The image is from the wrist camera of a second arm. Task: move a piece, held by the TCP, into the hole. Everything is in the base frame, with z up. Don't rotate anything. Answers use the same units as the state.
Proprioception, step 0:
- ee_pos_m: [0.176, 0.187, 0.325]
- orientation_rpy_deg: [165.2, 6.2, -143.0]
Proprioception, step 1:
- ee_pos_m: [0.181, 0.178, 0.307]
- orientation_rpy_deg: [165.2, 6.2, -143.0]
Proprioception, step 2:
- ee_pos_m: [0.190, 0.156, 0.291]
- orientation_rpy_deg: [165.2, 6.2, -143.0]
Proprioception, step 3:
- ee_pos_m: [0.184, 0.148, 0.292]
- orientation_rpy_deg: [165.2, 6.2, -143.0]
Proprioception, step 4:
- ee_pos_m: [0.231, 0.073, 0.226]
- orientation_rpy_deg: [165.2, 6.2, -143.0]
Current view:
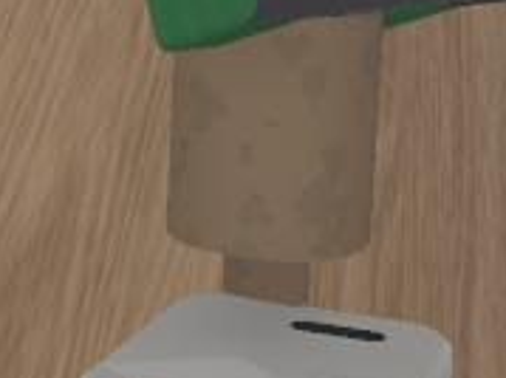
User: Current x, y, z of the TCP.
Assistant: [0.231, 0.073, 0.226]
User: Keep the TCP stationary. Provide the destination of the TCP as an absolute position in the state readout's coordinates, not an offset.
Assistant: [0.231, 0.073, 0.226]
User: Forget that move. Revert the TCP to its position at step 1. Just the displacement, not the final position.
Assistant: [-0.050, 0.105, 0.081]
